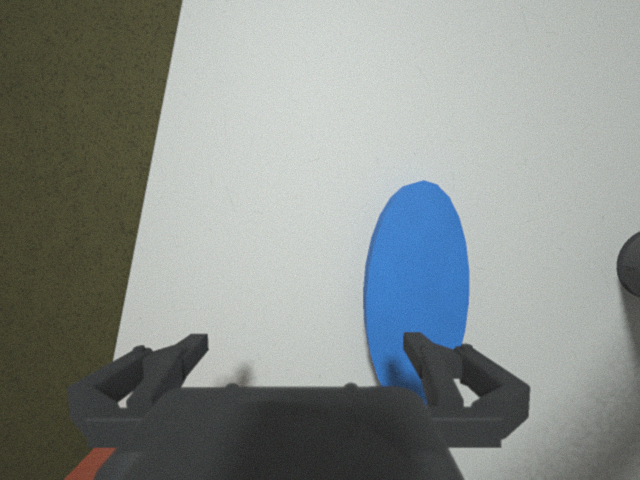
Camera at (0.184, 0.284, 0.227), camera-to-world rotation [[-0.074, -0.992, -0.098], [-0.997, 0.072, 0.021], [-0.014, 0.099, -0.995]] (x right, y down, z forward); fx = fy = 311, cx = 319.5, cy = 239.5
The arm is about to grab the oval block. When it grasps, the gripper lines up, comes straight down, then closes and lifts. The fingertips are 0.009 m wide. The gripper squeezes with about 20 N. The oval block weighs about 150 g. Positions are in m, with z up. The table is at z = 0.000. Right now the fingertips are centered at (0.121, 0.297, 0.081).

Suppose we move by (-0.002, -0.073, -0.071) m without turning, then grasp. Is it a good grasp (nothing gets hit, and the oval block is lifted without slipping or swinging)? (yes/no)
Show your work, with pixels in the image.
Open fingertips: (346, 296) and (481, 294)
Their height above the table: 0.010 m
Way in: clear.
The fingers overlap it by 0.009 m from their tips.
Width at the pads: 0.069 m
Once gripped, the pads press on it head-on.
Weight: about 150 g
Center of mass: (413, 296), 0.001 m horizontally from the middle of where it's gripped
The pads can hold that.
Answer: yes
